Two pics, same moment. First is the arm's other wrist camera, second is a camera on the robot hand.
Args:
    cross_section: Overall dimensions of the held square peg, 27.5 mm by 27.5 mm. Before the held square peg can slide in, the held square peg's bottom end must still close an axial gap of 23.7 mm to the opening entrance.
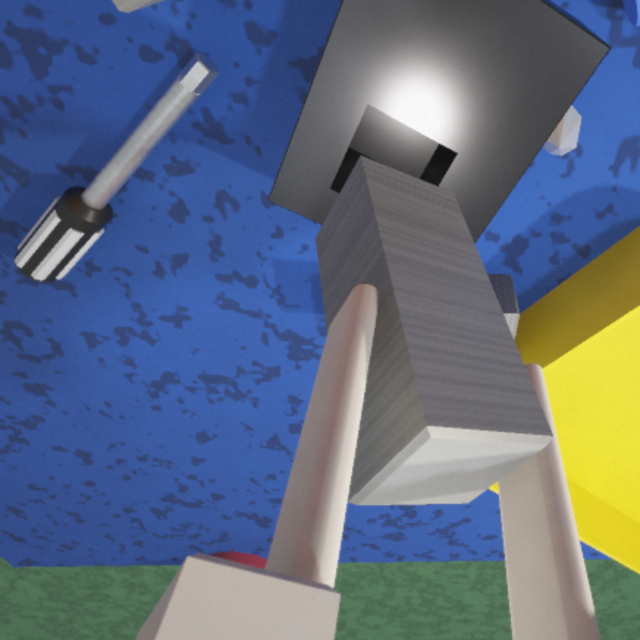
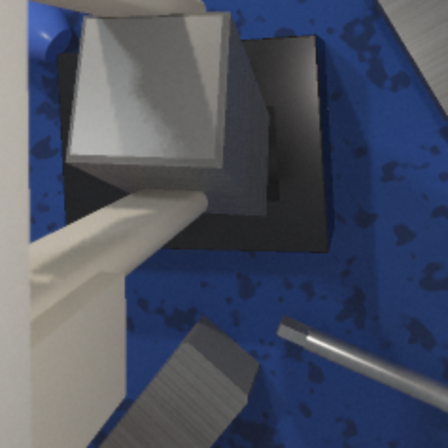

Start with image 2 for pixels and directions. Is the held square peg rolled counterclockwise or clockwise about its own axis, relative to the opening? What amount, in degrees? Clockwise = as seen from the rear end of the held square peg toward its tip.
3° clockwise
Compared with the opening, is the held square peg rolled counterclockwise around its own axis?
no
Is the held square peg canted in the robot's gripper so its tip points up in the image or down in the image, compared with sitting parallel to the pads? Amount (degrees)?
18° down
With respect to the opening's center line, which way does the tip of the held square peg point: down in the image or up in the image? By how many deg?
18° down
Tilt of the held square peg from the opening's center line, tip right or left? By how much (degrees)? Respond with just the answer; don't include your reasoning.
3° left
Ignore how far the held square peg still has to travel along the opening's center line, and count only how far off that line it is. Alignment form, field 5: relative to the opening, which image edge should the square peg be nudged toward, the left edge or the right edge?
Left edge
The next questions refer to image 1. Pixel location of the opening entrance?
(392, 171)
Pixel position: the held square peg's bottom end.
(383, 212)
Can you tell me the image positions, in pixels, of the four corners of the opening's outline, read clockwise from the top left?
(367, 103), (458, 153), (413, 228), (329, 188)
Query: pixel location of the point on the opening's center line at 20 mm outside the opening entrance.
(386, 201)
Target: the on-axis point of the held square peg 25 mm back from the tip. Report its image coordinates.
(400, 279)
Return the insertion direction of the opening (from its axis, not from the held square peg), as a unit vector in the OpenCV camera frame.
[0.00, -0.63, 0.78]
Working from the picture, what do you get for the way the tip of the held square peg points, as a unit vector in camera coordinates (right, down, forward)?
[-0.24, -0.75, 0.61]
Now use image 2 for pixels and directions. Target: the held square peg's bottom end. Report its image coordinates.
(218, 163)
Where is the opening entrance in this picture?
(230, 154)
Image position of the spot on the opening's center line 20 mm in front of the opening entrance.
(215, 162)
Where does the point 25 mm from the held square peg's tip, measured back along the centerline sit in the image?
(200, 144)
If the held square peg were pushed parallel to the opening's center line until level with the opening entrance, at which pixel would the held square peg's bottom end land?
(234, 153)
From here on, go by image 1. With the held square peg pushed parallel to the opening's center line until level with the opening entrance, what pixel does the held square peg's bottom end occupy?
(390, 175)
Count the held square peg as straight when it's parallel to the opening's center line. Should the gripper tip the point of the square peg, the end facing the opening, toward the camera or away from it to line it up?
Away from it
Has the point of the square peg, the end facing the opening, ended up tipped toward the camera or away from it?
Toward the camera
